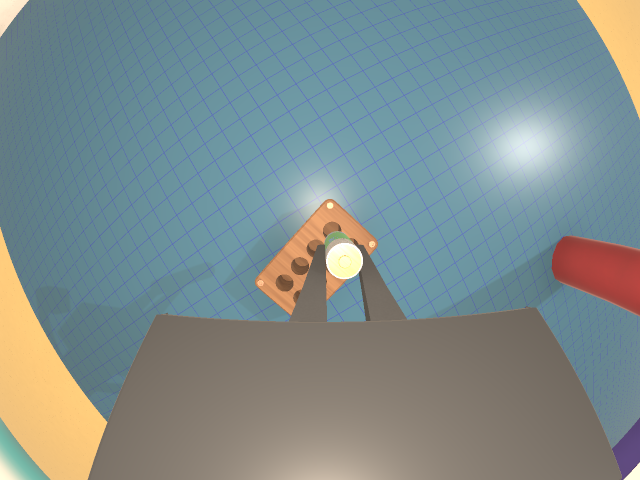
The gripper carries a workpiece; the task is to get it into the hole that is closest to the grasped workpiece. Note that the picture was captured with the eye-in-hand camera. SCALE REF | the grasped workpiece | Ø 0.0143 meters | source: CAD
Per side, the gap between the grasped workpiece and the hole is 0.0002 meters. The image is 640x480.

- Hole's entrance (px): (332, 231)
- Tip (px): (337, 243)
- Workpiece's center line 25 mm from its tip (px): (340, 251)
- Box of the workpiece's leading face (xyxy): [324, 231, 349, 256]
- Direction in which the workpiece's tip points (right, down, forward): [0.00, -0.12, 0.99]
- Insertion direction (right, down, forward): [0.00, -0.12, 0.99]

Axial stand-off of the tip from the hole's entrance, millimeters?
Unclear from nearly end-on: roughly 49 to 73 mm. A look from the side would settle it.
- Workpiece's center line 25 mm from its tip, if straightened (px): (340, 251)
